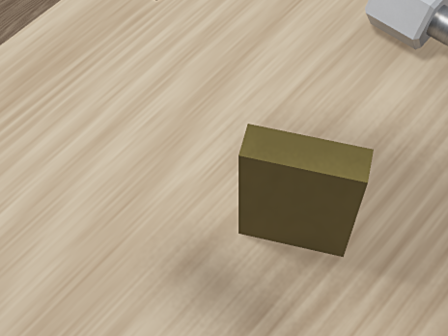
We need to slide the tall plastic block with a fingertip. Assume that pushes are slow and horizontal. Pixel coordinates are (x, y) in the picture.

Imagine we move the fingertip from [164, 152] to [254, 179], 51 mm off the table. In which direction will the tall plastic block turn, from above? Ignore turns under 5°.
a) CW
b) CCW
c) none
c
